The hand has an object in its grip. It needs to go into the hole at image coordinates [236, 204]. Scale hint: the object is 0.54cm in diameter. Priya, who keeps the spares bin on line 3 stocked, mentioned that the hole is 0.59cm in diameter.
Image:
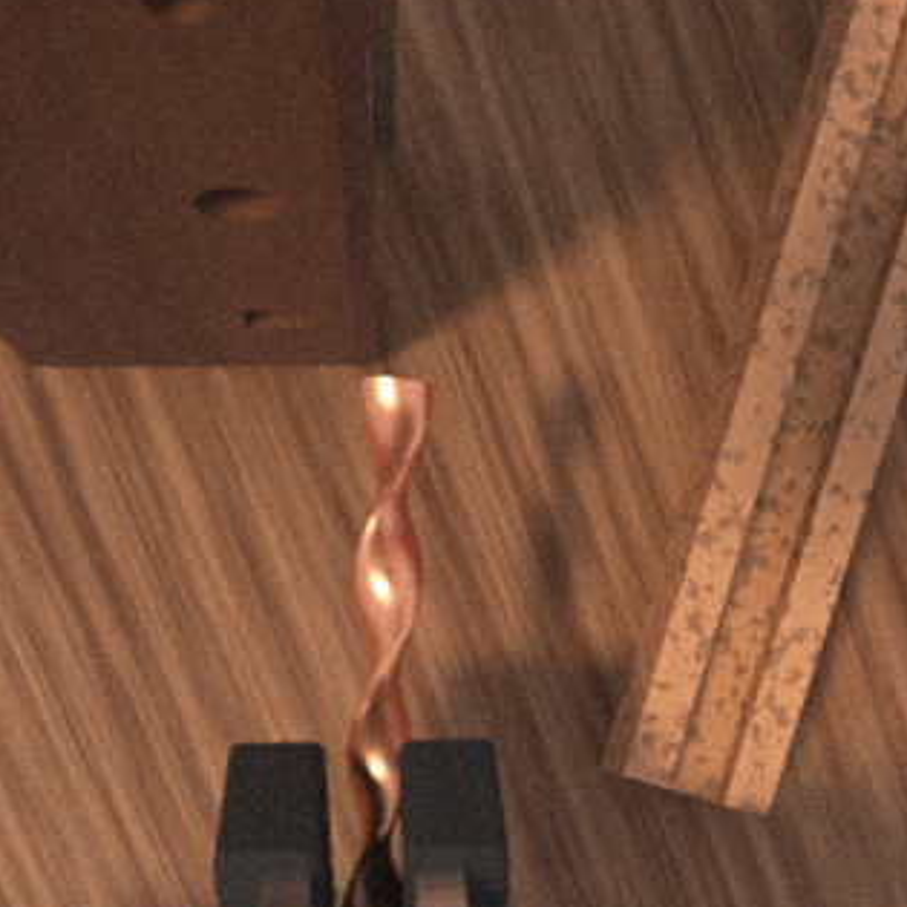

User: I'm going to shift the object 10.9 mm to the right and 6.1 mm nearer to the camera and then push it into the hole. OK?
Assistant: Not yet. That move goes the wrong way. Tilt the object's tail end 4° to the right and 5° nearer to the camera, pivoting on its leading end. Move the object 10.9 mm to the left and 6.1 mm nearer to the camera. Then slide it straight in.
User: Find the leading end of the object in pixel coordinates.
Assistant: (397, 381)
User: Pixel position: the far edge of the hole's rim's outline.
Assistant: (239, 220)
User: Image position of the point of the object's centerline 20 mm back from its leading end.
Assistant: (384, 656)
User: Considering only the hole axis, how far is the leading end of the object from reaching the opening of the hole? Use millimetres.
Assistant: 9.9 mm
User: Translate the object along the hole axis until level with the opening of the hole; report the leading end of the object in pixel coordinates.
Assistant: (394, 238)
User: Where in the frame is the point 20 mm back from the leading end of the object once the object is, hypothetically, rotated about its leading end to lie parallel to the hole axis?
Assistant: (404, 657)
